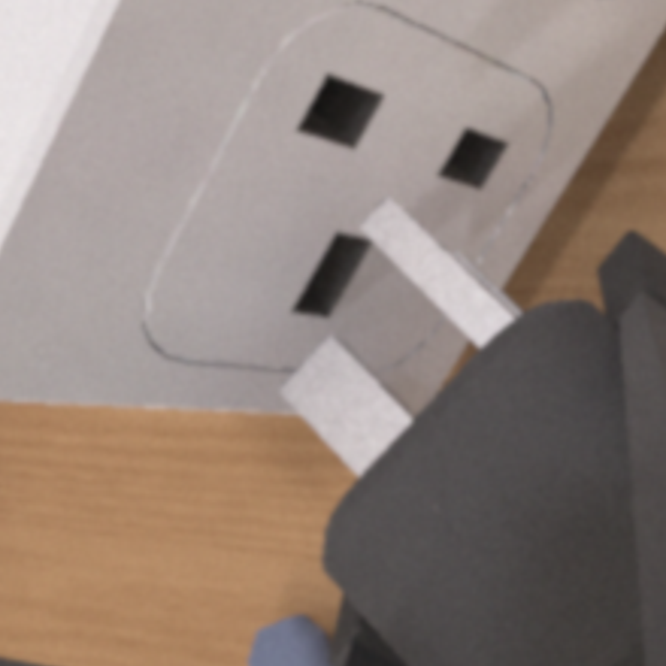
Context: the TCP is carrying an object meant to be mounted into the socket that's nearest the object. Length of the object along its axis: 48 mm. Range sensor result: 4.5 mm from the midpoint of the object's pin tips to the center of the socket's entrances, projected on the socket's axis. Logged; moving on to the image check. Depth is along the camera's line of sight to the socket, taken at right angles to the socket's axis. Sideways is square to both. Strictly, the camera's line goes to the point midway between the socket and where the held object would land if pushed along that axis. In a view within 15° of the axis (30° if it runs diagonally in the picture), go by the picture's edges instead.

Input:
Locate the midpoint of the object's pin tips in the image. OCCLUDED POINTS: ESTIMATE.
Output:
x=357, y=310

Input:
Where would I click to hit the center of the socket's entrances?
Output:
x=367, y=216

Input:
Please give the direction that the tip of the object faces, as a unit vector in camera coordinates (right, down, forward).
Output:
[-0.69, -0.68, 0.27]

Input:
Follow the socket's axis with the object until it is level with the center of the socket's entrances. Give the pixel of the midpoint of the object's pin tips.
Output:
x=331, y=286

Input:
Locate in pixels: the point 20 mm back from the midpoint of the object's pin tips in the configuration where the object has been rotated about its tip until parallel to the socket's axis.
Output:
x=481, y=426

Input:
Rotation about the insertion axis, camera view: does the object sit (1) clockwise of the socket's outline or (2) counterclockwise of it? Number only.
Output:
1

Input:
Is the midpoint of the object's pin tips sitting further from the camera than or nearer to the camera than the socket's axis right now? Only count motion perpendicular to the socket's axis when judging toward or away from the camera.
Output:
Further

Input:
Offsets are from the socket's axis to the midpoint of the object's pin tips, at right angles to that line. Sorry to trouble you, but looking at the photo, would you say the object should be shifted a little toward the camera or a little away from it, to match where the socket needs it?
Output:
toward

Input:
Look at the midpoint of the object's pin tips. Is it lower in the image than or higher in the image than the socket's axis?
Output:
Lower

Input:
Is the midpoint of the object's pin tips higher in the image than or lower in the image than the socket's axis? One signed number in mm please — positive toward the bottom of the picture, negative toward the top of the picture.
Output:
8.0

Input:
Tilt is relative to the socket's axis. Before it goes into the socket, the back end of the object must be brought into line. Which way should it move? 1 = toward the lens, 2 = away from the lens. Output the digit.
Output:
1

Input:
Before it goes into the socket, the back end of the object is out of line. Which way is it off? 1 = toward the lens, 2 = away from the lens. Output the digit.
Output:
2

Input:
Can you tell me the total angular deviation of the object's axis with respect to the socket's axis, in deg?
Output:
12
